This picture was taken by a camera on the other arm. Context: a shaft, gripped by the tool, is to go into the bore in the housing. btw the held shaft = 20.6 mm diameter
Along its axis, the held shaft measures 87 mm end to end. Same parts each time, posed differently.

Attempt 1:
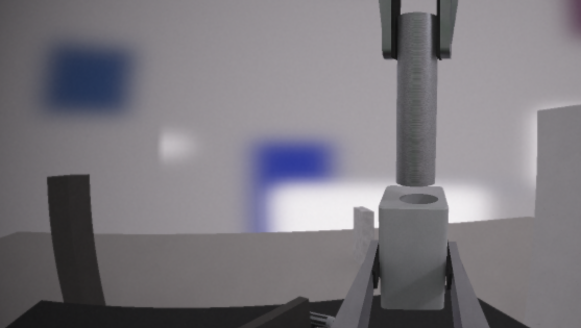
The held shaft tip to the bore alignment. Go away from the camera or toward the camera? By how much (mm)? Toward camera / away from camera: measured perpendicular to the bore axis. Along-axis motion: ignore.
0.5 mm away

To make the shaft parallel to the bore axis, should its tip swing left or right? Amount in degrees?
0°

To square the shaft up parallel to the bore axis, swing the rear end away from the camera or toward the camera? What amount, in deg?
0°

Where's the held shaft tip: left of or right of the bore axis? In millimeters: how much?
1.8 mm left

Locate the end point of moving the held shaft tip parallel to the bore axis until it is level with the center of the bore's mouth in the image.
(415, 198)

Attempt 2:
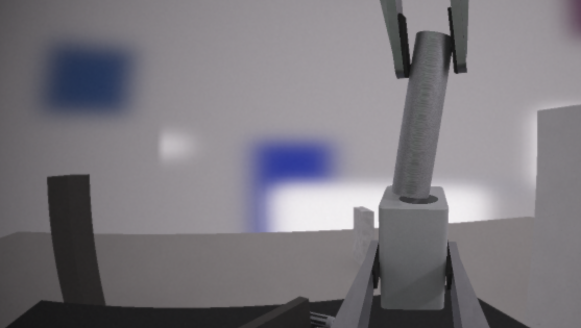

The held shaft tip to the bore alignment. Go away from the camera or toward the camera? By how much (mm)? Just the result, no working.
3.4 mm toward

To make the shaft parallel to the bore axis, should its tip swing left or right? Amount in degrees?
8° right

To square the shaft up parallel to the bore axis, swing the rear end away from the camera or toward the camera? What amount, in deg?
4° toward

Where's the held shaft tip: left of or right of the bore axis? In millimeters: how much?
4.6 mm left

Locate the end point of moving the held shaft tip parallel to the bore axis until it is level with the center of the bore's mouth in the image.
(410, 196)

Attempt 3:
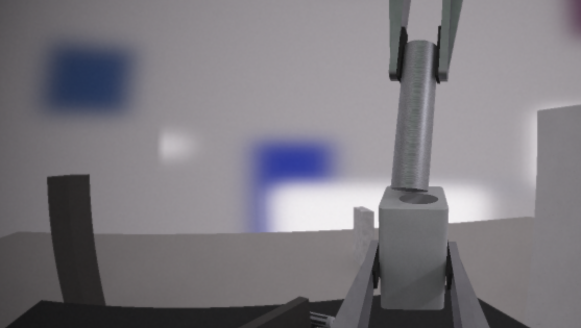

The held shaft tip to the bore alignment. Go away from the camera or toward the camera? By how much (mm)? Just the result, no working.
4.2 mm toward

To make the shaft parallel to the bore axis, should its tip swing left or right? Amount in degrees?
4° right

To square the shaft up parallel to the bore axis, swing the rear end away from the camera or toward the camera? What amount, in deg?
20° toward

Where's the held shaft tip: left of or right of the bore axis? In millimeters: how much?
5.1 mm left

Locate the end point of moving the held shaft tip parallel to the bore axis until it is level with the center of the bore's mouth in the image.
(409, 196)

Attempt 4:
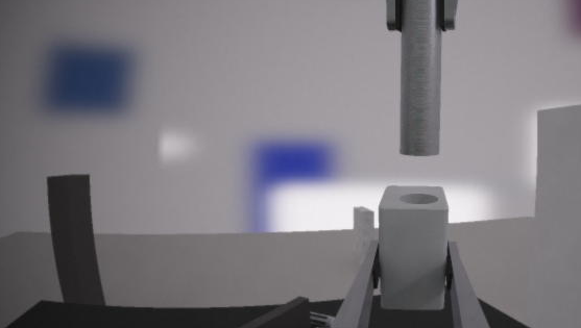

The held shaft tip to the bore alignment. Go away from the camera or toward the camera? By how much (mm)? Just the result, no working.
0.0 mm

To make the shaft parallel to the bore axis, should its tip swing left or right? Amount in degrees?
0°

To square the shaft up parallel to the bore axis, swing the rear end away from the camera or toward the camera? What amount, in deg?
0°

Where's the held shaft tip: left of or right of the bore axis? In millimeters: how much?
0.0 mm

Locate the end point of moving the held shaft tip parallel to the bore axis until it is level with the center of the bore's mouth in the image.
(418, 198)

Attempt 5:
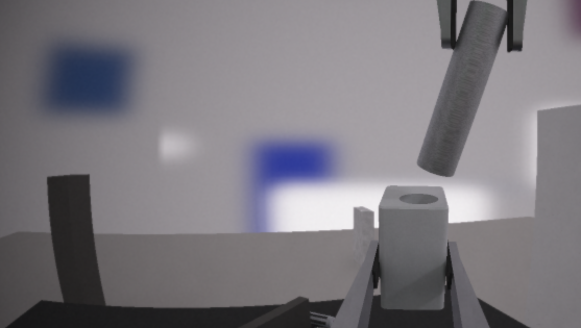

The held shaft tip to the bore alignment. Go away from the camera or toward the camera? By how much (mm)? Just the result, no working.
0.9 mm away

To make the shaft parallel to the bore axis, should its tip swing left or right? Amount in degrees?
17° right

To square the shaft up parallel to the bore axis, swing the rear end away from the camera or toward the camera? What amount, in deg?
7° away

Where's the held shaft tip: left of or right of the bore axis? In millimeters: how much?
8.4 mm right

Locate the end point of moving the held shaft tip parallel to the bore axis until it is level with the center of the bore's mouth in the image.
(434, 199)
